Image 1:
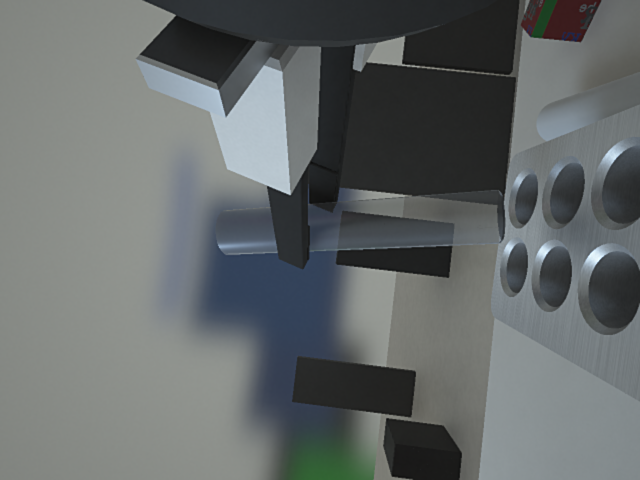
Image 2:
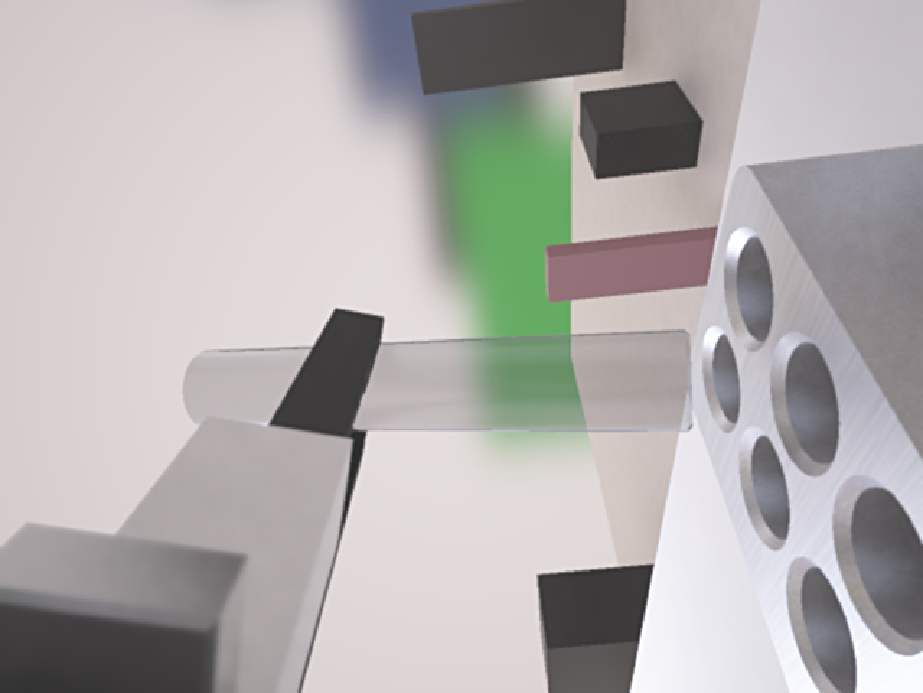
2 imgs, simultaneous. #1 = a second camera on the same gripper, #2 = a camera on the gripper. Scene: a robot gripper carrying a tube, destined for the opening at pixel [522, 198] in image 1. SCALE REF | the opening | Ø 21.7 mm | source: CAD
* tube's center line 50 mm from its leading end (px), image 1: (373, 224)
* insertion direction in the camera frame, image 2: [0.99, -0.11, -0.05]
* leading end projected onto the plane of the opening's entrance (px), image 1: (536, 220)
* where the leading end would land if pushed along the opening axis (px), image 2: (759, 373)
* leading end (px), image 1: (501, 216)
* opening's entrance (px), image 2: (746, 290)

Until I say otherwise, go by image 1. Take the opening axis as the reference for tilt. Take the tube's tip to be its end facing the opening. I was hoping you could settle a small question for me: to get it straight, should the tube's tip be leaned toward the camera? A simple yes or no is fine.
No

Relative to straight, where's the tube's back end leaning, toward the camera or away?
It's leaning away from the camera.
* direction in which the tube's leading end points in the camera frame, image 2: [0.94, -0.03, -0.33]
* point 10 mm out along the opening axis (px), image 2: (697, 295)
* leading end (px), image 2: (691, 380)
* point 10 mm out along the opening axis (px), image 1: (498, 195)

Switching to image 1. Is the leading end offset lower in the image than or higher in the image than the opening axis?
lower

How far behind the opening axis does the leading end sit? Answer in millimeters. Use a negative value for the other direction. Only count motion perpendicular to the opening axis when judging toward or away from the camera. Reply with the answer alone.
-15.3

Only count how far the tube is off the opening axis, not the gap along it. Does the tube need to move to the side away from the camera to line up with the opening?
Yes

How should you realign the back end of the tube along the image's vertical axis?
Tilt it up

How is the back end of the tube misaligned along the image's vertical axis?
Tilted down

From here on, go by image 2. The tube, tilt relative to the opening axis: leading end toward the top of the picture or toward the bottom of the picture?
down

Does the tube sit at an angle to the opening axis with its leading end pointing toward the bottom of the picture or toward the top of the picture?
down

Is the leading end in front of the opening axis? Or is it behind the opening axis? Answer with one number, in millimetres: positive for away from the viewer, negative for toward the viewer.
-2.2

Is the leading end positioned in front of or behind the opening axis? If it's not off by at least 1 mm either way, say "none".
in front
